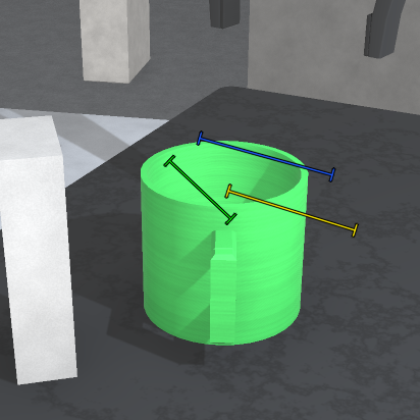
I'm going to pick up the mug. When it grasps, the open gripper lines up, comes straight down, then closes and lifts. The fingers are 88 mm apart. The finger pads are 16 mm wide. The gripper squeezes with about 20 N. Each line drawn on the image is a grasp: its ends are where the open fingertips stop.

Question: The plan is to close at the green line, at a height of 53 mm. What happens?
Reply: It's held firmly, and lifts cleanly.
